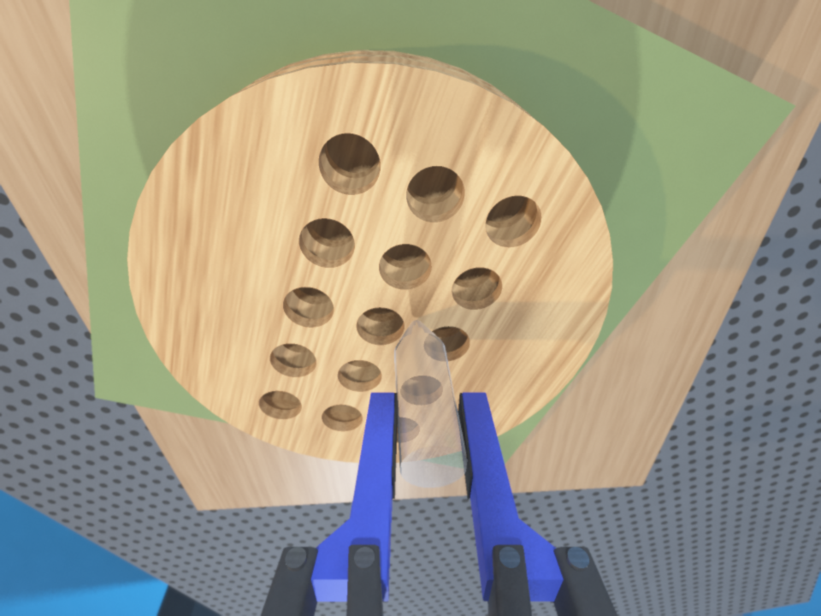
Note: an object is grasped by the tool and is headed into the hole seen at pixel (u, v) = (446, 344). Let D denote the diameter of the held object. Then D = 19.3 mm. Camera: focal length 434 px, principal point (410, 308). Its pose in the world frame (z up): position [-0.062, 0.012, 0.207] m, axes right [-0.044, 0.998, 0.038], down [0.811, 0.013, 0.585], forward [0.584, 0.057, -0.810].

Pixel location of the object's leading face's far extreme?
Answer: (417, 329)
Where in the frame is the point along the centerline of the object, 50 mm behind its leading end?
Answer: (428, 421)
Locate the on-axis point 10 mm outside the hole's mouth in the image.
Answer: (449, 360)
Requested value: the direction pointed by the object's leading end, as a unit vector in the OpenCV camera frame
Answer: [-0.06, -0.57, 0.82]
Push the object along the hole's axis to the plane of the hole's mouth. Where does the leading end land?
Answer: (416, 321)
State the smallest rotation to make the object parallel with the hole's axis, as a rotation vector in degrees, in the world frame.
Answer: [1, 1, 0]
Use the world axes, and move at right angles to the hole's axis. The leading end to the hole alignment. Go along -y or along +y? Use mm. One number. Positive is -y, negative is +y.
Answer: -14.0
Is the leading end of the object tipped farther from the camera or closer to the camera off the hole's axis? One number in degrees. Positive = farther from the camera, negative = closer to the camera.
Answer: +1
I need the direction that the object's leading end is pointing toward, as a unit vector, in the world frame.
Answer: [0.02, -0.02, -1.00]
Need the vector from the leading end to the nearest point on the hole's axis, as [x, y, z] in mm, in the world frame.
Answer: [12.5, 14.0, 0.0]
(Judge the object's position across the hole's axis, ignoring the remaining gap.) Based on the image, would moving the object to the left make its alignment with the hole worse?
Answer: Yes
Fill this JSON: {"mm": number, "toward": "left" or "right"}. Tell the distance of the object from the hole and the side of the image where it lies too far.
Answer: {"mm": 11.7, "toward": "left"}
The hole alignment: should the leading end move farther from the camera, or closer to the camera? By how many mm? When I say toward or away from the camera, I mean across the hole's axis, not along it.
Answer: Farther, 14.6 mm
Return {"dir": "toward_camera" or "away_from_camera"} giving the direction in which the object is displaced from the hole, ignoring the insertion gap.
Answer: {"dir": "toward_camera"}
